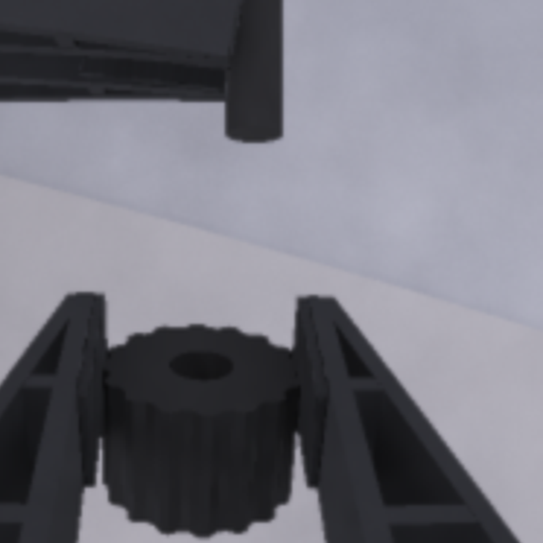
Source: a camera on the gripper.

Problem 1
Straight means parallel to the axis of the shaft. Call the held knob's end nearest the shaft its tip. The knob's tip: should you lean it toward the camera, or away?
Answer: away

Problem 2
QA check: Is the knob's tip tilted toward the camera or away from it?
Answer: The tip is tilted 29° toward the camera.

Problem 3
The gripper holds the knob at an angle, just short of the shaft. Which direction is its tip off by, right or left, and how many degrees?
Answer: Right, 2 degrees

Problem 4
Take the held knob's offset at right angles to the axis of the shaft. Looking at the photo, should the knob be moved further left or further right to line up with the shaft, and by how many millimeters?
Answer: Further right, 6.7 mm

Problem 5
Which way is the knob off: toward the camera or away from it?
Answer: Toward the camera, 3.6 mm.
